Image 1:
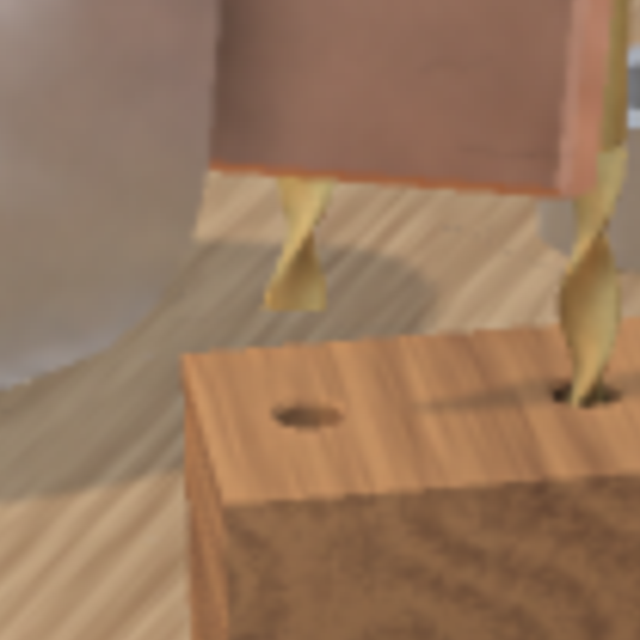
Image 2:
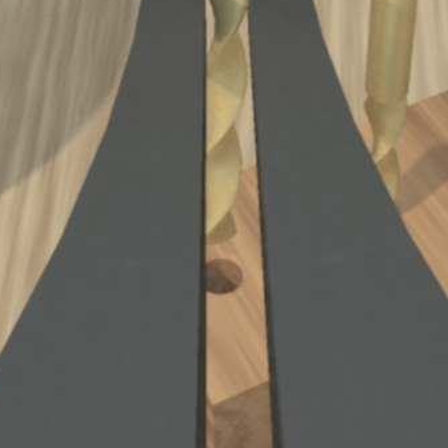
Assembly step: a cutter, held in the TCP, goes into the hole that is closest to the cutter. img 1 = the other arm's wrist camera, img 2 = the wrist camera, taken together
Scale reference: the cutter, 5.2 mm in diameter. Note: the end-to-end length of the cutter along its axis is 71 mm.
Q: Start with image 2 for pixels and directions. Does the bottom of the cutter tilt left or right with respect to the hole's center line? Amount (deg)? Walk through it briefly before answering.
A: Bottom at (216, 236)
30 mm back along its center line: (225, 32)
If it were straight, that would be at (208, 48)
The difference has a component of 17.8 px right
At about 9.79 px/mm, that's 17.8 / 9.79 = 1.8 mm
Its upper end leans asin(1.8 / 30) = 3° that way, so its bottom points left
Answer: Left, 3 degrees
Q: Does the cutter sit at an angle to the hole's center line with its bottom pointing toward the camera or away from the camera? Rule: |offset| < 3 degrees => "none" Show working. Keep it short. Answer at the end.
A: If it were straight, the cutter would be seen about 39° from end-on
It's seen about 44° from end-on
Its upper end leans 44 - 39 = 5° away from the camera, so its bottom points toward the camera
Answer: Toward
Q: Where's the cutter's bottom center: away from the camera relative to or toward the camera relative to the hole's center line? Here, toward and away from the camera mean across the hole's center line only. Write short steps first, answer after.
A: Image 2: bottom at (216, 236), hole at (220, 273)
Image 1: bottom at (295, 306), hole at (310, 412)
Let g be the gap along the axis, d the offset away from image 2's camera, and s the offset to the right in image 2
s ≈ -0.4 mm
In image 2 it looks 4.2 mm out along the axis: 0.6 g + 0.8 d = 4.2
In image 1 it looks 8.5 mm out along the axis: 0.91 g + 0.4 d - 0.12 s = 8.5
Solving: g = 10.4 mm, d = -2.6 mm
Answer: Toward
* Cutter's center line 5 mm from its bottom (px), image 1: (299, 247)
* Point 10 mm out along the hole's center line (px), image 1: (309, 300)
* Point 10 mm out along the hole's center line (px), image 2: (218, 221)
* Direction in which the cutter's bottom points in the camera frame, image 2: [-0.02, 0.80, 0.60]
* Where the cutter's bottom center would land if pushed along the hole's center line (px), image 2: (218, 291)
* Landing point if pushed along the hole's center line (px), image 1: (296, 425)
